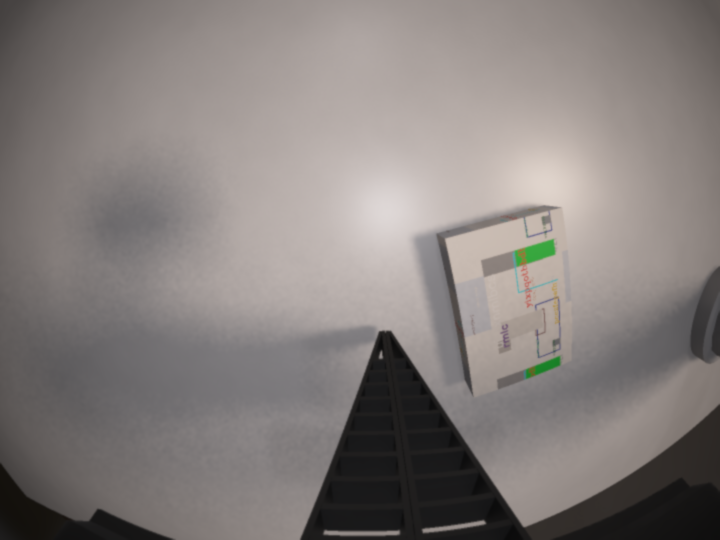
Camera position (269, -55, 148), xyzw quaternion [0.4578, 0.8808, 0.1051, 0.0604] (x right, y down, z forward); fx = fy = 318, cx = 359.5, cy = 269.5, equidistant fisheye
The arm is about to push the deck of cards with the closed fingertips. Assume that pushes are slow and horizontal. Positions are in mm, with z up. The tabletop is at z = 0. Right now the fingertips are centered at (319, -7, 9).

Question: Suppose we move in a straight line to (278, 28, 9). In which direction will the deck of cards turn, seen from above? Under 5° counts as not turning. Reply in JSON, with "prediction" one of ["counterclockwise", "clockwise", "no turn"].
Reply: {"prediction": "no turn"}

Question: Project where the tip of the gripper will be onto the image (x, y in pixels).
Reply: (490, 311)

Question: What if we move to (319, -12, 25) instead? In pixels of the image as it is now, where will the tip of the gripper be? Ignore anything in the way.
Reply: (377, 348)
